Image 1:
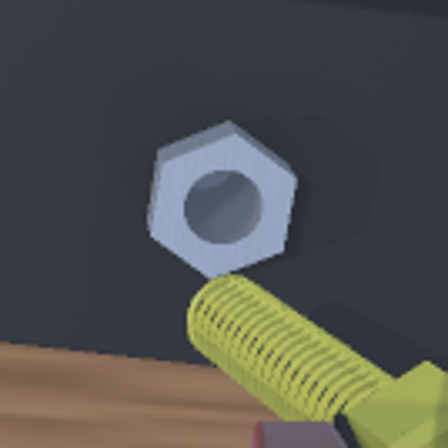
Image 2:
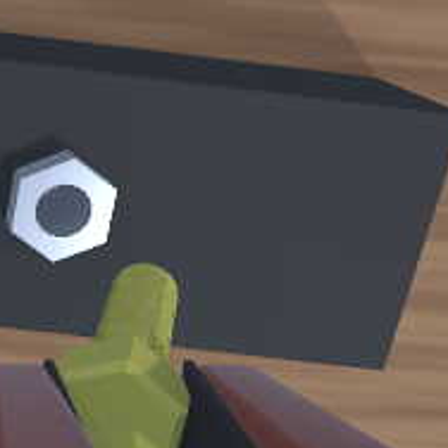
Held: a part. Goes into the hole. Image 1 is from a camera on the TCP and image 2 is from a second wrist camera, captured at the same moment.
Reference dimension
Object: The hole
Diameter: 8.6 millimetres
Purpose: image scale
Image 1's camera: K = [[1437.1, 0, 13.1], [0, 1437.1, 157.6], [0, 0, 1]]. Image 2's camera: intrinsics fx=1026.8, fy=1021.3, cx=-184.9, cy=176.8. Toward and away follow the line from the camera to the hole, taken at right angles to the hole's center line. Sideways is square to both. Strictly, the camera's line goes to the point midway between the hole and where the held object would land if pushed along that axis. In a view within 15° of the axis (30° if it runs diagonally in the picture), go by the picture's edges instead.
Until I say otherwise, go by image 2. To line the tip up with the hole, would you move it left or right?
left
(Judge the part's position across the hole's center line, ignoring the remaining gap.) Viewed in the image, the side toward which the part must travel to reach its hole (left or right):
Left
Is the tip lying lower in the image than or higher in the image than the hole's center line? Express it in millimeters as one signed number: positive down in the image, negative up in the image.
0.3
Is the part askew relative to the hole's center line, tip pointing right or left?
right
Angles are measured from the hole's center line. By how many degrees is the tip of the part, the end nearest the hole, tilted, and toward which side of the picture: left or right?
21° to the right
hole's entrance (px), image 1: (223, 207)
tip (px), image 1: (224, 314)
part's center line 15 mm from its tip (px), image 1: (315, 382)
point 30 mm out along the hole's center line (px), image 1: (266, 320)
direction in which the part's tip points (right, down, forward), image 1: [-0.36, -0.27, 0.90]
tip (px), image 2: (144, 291)
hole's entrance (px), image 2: (63, 211)
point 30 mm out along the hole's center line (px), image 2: (116, 291)
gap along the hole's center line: 29.4 mm
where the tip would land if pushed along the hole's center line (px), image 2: (87, 212)
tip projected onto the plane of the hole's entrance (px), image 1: (189, 205)
